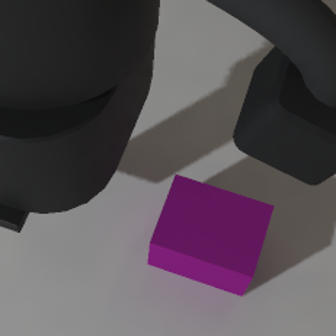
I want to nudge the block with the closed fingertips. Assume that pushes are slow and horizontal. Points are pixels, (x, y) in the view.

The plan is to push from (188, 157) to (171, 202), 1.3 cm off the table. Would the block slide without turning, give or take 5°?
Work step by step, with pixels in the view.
In the view, it goes mostly down.
The center of mass is at (209, 235).
The push's line passes left of the center of mass.
Pushing down, left of the center of mass, turns it counterclockwise.
Answer: No
